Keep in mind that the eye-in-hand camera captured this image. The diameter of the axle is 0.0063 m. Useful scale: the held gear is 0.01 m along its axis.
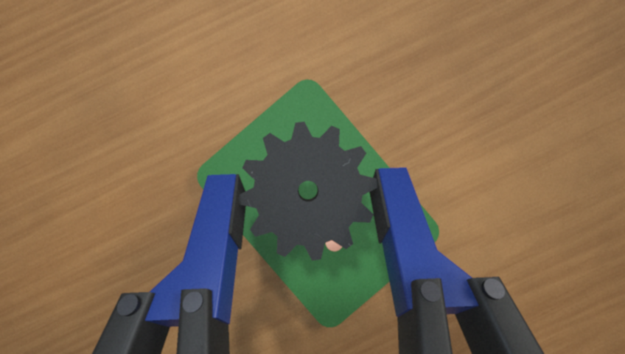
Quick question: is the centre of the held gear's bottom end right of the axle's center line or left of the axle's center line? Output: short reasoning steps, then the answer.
Leading end at (307, 189), axle at (334, 242)
Gap along the axis ≈ 0.3 mm
Pushed straight on, it lands at (307, 189)
Its miss has a component of 26.6 px left
Scale that way ≈ 2.84 px/mm
Offset = 26.6 / 2.84 = 9.4 mm
So: Left
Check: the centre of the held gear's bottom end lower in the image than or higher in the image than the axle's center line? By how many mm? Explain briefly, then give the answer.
Leading end at (307, 189), axle at (334, 242)
Gap along the axis ≈ 0.3 mm
Pushed straight on, it lands at (307, 189)
Its miss has a component of 52.6 px up in the image
Scale that way ≈ 2.84 px/mm
Offset = 52.6 / 2.84 = 18.5 mm
So: 18.5 mm higher
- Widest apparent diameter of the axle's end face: 18 px
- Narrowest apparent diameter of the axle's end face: 18 px
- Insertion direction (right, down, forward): [-0.01, -0.02, 1.00]
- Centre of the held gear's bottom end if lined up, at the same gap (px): (334, 242)
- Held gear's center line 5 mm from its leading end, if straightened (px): (308, 190)
